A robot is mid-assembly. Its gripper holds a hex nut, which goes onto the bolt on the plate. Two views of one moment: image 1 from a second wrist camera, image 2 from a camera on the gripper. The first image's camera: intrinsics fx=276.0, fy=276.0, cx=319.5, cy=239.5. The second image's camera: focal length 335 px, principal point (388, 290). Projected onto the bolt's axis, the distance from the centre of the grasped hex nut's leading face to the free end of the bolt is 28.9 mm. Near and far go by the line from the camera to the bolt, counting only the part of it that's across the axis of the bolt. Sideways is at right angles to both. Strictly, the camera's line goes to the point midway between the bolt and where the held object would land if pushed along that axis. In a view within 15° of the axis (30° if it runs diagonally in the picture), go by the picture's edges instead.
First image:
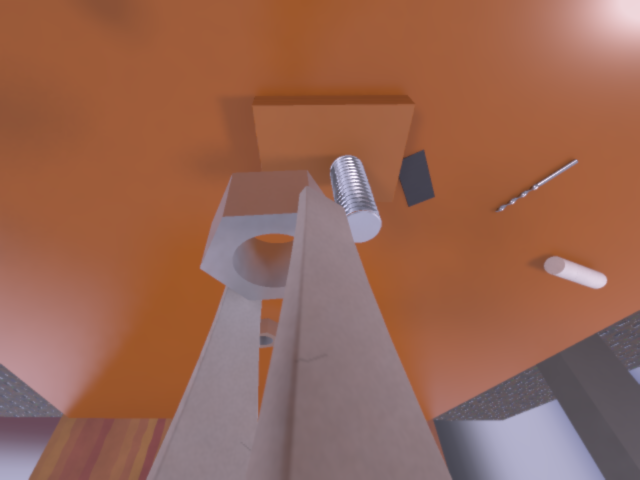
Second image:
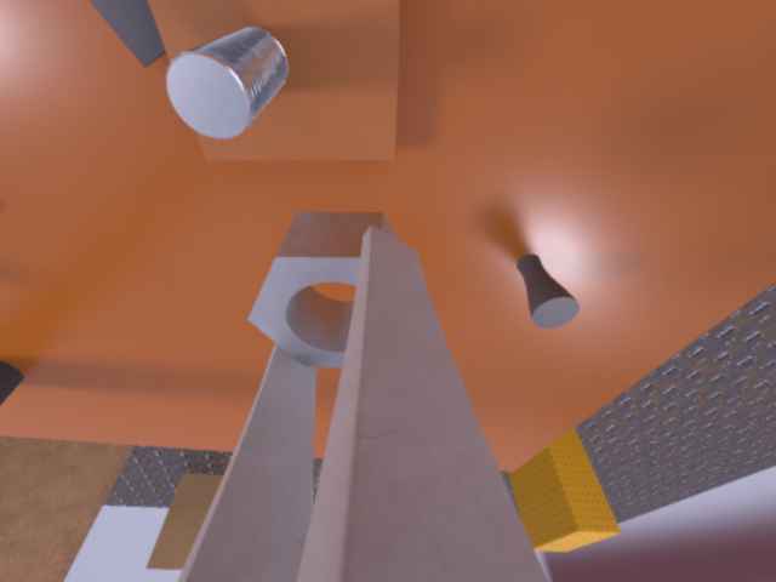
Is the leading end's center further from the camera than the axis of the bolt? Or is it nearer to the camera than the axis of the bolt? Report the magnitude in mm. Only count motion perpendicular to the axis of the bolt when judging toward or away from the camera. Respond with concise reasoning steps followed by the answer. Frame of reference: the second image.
The second image: leading end at (345, 270), bolt at (208, 99)
The first image: leading end at (276, 218), bolt at (360, 228)
Let g be the gap along the axis, d the offset away from the second image's camera, and s the offset to the right in the second image
s ≈ 44.3 mm
In the second image it looks -0.2 mm out along the axis: 0.45 g + 0.79 d - 0.43 s = -0.2
In the first image it looks -8.5 mm out along the axis: 0.68 g - 0.47 d - 0.56 s = -8.5
Solving: g = 29.0 mm, d = 7.3 mm
Answer: Further, 7.3 mm
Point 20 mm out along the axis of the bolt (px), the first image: (368, 261)
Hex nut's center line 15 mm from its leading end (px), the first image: (275, 257)
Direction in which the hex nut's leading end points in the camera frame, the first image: [-0.09, -0.71, 0.69]
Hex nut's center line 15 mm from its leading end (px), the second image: (337, 313)
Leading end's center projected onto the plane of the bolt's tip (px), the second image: (351, 211)
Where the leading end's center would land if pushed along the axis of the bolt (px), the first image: (281, 168)
